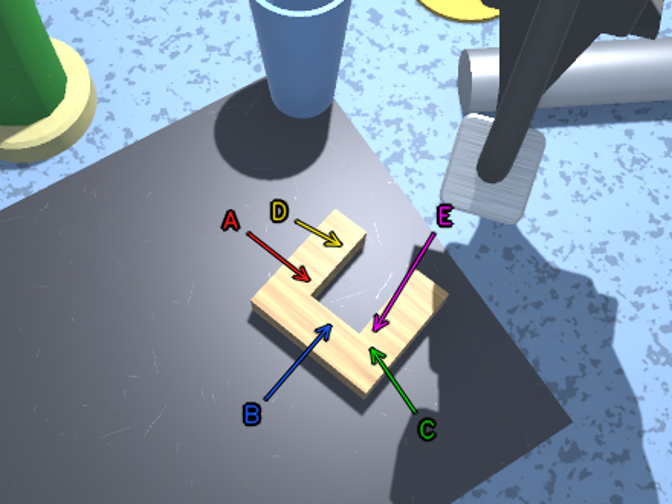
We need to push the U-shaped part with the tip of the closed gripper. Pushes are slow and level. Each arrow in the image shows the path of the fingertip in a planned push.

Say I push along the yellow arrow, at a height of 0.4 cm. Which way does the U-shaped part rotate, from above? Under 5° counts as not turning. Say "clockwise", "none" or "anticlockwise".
clockwise
